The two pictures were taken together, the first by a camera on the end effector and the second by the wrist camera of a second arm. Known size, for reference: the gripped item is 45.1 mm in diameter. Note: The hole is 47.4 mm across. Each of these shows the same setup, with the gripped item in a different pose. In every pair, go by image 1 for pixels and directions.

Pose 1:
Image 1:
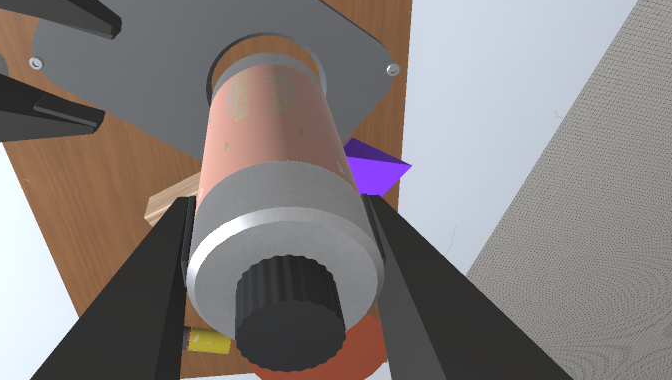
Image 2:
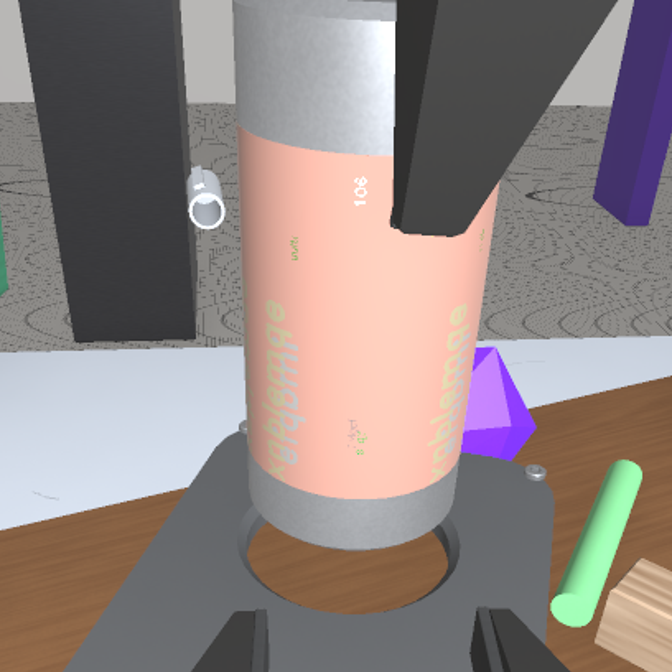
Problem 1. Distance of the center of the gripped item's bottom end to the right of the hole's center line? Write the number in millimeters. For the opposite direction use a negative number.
0.0
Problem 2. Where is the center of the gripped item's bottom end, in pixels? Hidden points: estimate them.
(267,104)
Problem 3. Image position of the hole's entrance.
(266,91)
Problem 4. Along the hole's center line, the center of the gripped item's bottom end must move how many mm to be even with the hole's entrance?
12.7 mm

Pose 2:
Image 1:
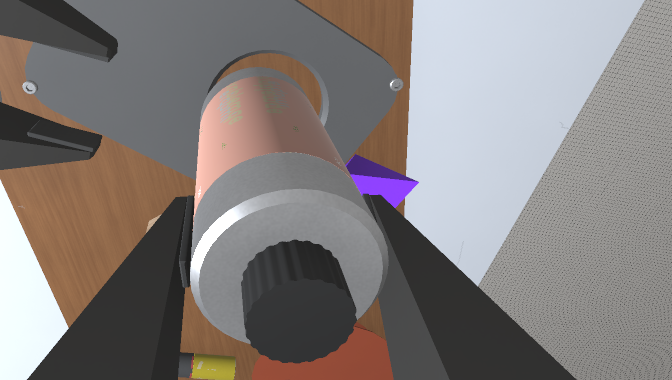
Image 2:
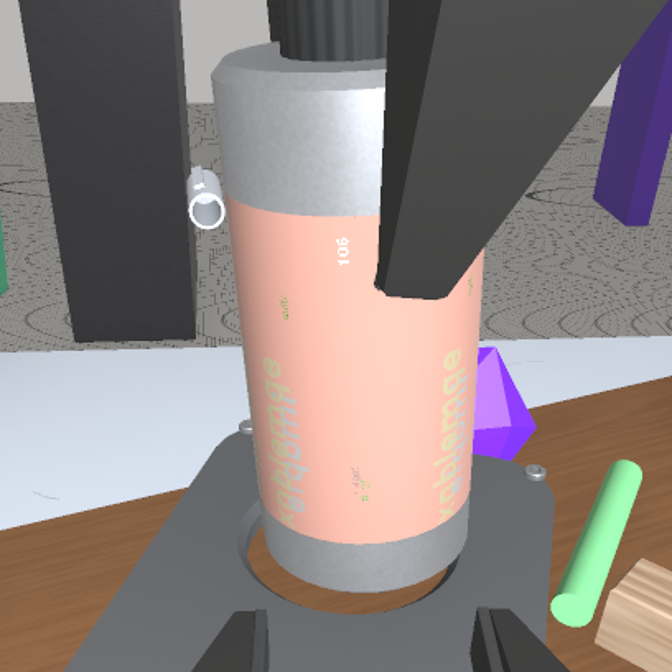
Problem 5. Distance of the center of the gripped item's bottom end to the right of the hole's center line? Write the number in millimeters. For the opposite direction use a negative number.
-5.1
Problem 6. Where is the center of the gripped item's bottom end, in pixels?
(256,119)
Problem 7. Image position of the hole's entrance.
(267,109)
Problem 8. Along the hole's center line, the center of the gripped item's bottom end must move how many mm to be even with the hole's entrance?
4.5 mm

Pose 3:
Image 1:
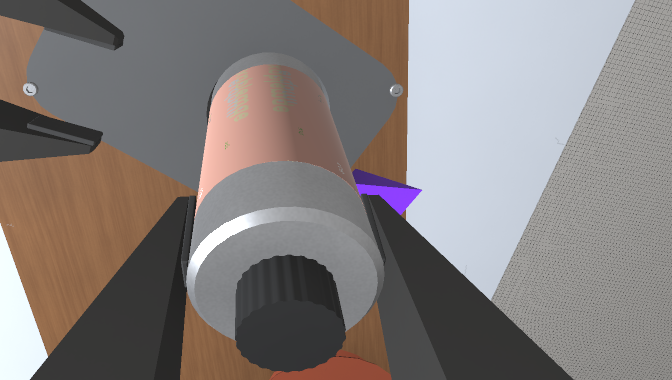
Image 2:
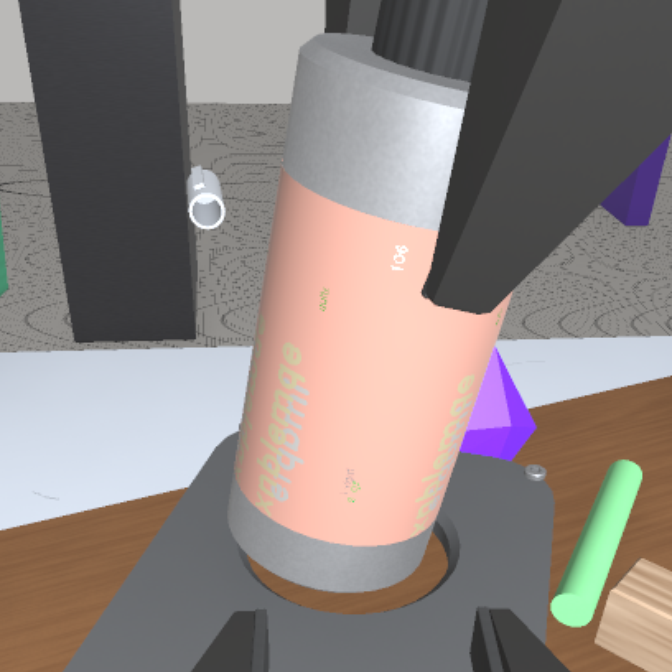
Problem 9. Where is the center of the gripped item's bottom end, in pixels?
(267,104)
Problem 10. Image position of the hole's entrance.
(268,115)
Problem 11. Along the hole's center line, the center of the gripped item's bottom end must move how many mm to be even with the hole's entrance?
3.7 mm

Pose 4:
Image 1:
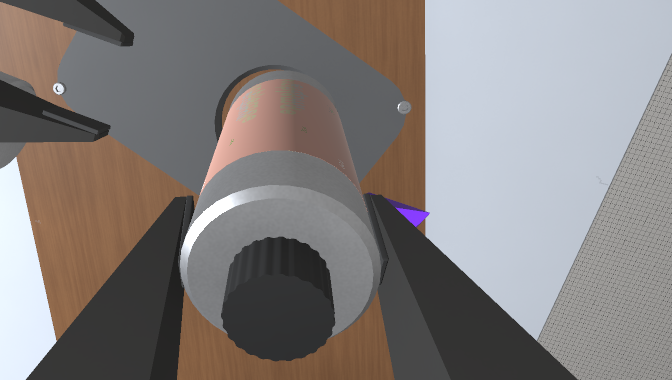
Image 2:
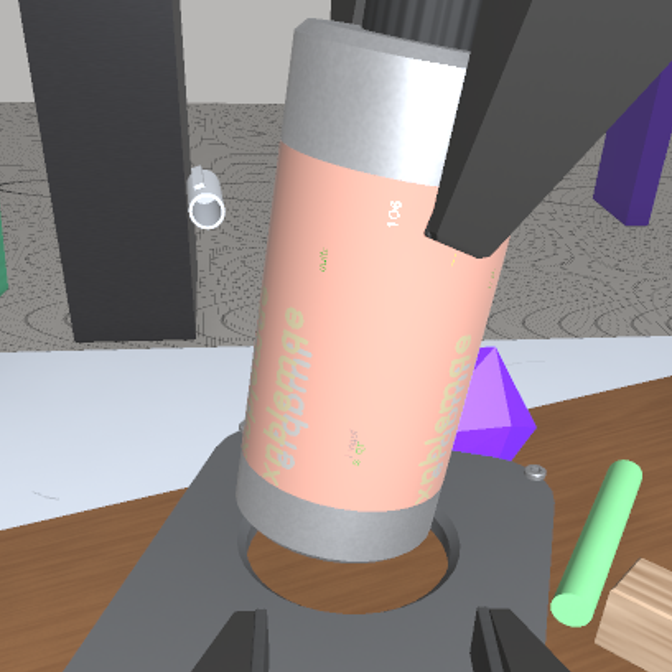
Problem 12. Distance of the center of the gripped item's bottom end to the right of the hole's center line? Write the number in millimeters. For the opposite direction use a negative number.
+3.9
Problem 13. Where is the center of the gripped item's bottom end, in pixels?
(283,122)
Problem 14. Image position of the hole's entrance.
(274,126)
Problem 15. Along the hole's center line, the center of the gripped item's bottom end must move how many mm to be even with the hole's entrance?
5.4 mm
